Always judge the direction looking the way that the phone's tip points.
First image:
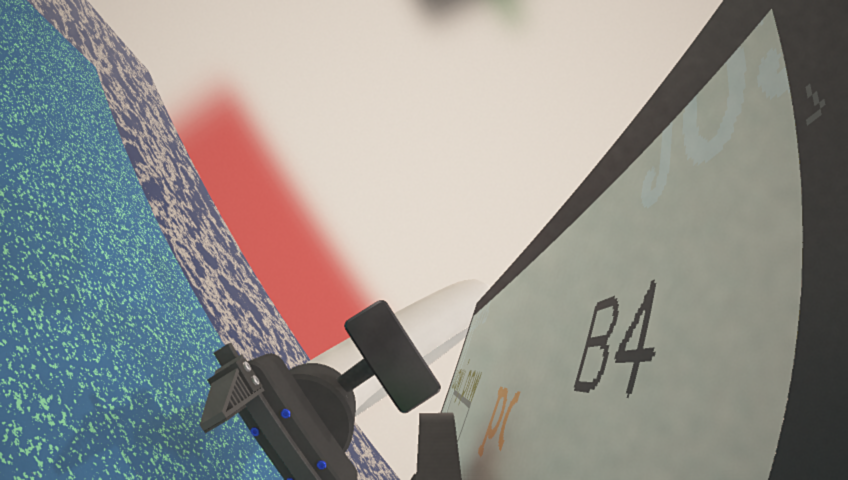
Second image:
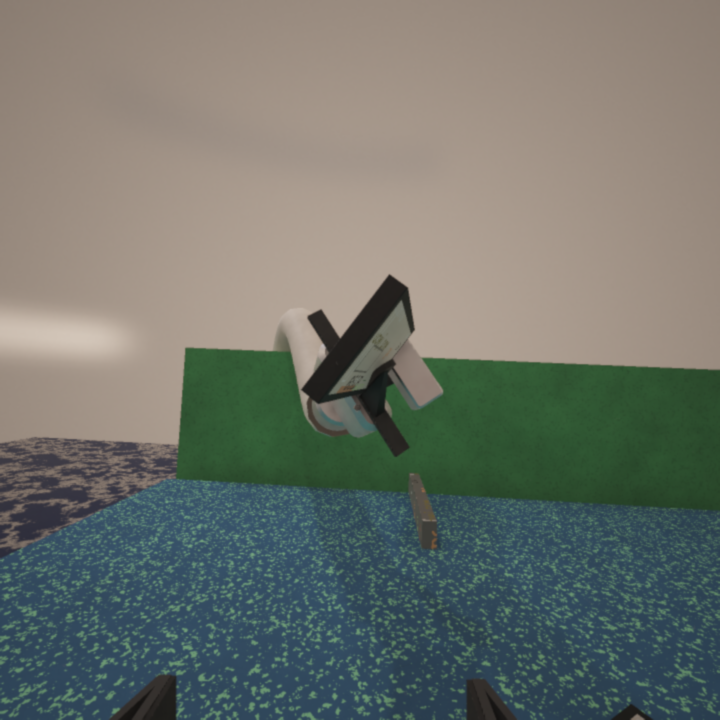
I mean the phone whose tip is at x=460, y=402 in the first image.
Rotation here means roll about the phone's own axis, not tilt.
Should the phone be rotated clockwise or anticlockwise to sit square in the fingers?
anticlockwise
